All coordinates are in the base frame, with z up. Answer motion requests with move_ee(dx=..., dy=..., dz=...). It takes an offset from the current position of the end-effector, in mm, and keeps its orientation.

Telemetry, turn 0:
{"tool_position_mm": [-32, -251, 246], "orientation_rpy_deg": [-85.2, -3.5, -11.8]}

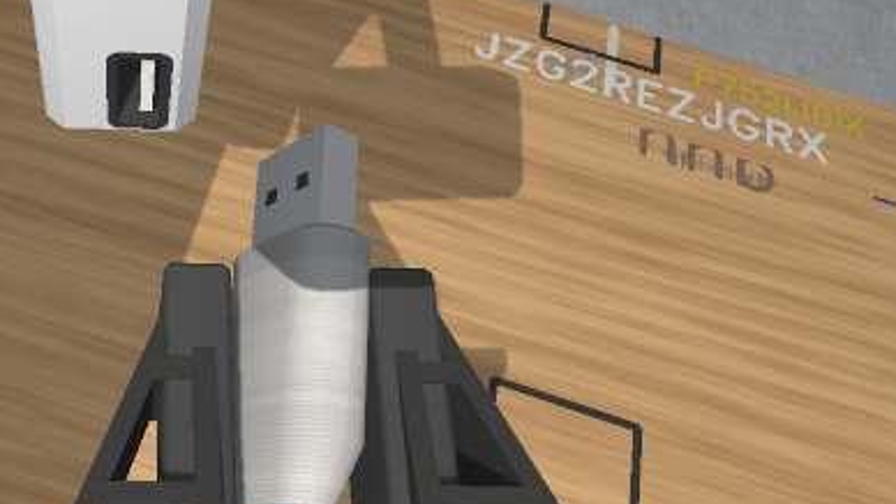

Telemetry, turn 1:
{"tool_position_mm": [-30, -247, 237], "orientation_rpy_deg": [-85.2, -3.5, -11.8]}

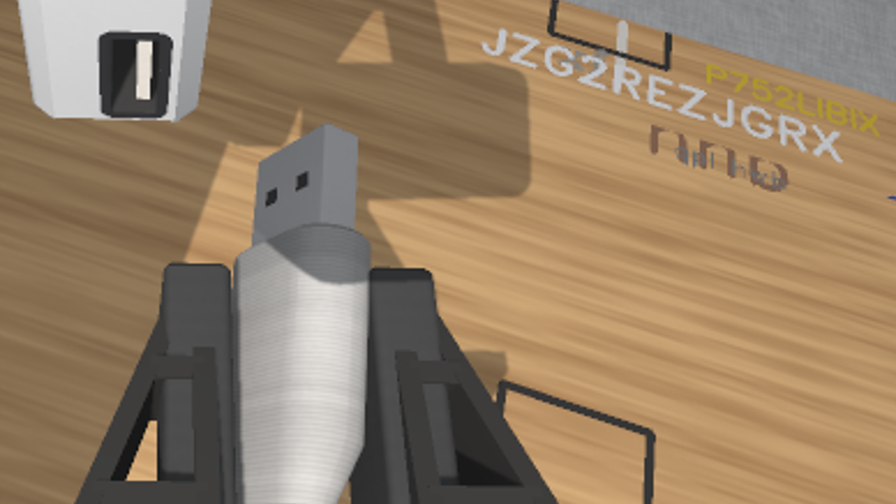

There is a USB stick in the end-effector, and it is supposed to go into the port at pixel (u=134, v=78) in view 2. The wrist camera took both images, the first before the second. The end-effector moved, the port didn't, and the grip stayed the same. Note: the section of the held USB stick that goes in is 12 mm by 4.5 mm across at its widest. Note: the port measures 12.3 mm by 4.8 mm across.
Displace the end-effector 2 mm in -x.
move_ee(dx=-2, dy=0, dz=0)
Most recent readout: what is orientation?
[-85.2, -3.5, -11.8]
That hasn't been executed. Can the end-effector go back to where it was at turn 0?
move_ee(dx=-2, dy=-4, dz=9)
